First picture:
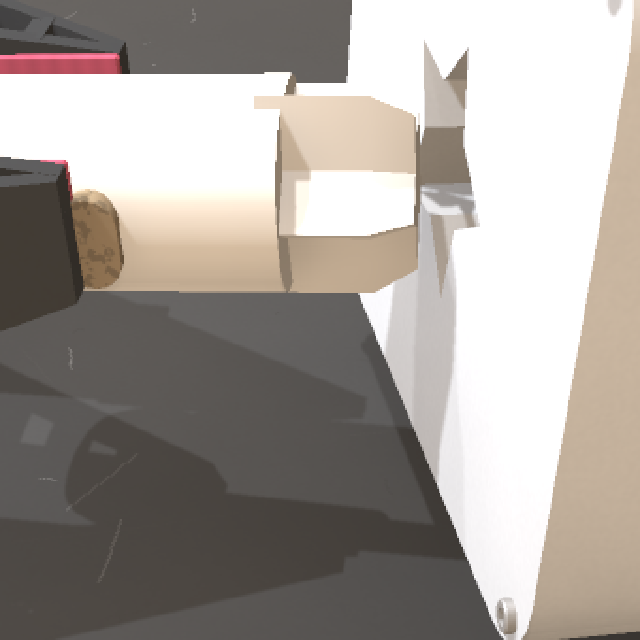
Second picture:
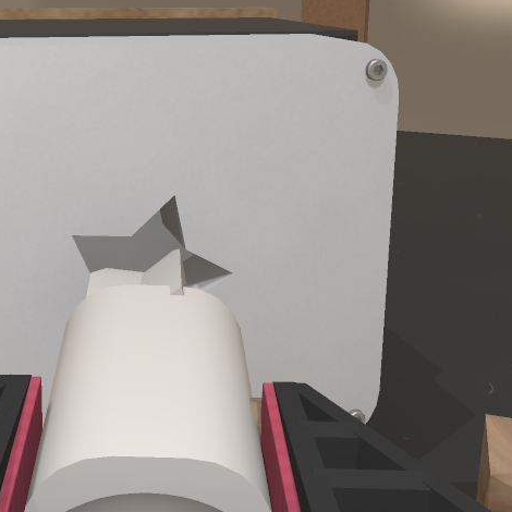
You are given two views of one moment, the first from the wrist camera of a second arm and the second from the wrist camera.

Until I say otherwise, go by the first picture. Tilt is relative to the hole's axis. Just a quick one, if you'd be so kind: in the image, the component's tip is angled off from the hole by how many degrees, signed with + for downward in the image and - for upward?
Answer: +2°
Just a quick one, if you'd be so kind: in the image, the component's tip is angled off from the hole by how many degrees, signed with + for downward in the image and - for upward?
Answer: +2°
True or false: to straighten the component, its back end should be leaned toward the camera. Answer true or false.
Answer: true
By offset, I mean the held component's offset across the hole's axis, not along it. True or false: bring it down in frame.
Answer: False
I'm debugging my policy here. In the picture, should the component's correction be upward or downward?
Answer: Upward
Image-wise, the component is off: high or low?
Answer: Low
